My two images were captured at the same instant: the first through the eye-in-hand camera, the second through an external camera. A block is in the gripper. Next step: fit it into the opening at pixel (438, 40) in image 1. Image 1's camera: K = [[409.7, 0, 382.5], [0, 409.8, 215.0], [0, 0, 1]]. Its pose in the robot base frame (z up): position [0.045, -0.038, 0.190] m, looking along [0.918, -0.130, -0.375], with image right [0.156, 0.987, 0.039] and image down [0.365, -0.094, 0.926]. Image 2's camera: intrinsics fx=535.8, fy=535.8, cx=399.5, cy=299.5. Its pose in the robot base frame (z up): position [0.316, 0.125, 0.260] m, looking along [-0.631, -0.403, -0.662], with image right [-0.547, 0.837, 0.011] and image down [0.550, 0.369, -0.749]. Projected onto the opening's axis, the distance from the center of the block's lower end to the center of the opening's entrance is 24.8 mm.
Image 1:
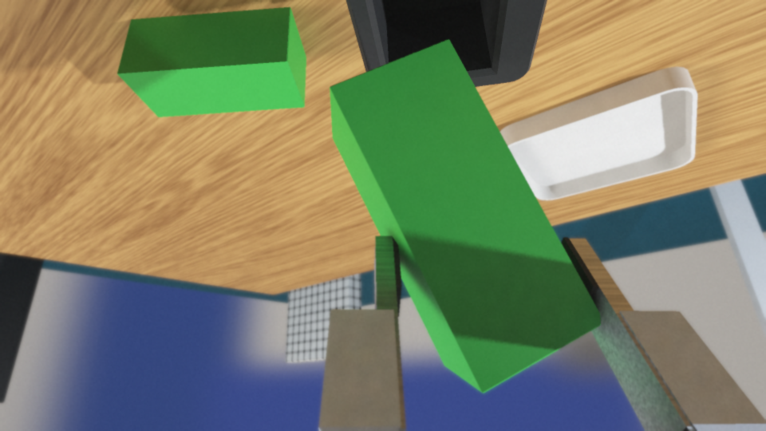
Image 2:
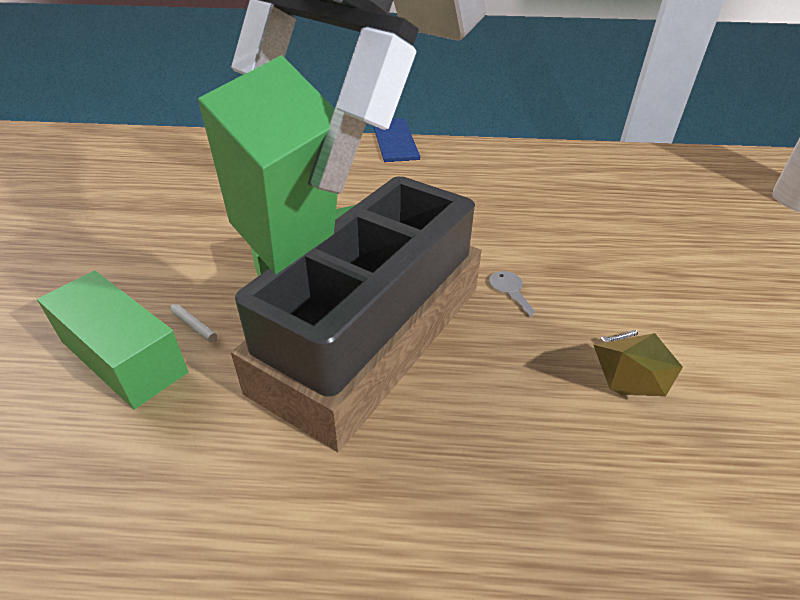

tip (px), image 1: [383, 93]
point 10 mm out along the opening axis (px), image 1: [441, 62]
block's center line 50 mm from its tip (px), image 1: [454, 230]
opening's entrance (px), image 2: [308, 285]
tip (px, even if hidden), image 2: [282, 228]
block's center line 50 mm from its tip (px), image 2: [277, 171]
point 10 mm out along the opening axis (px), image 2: [306, 270]
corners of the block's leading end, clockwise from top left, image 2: [230, 222], [288, 186], [332, 234], [275, 274]
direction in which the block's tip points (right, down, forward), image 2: [-0.16, 0.37, 0.91]
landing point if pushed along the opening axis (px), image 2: [288, 266]
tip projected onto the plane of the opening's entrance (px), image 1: [380, 35]
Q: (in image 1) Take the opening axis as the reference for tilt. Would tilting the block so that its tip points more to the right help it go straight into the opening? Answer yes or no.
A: yes
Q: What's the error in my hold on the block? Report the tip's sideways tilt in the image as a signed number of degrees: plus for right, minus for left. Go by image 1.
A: -22.1°
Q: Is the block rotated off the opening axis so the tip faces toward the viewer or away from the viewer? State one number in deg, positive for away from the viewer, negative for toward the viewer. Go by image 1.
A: -17.0
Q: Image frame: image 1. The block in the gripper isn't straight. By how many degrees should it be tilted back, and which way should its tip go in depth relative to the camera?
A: 17.0°, tip away from the camera
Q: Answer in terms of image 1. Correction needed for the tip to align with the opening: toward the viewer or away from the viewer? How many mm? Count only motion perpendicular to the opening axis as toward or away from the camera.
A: away, 5.6 mm
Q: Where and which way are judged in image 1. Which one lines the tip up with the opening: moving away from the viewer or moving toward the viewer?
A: away
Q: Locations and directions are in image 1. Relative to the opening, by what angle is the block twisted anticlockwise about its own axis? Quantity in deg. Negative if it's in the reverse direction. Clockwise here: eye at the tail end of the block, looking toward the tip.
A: -11.7
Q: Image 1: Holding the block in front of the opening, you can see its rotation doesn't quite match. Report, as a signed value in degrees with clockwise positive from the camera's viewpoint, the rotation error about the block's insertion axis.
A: +11.7 degrees
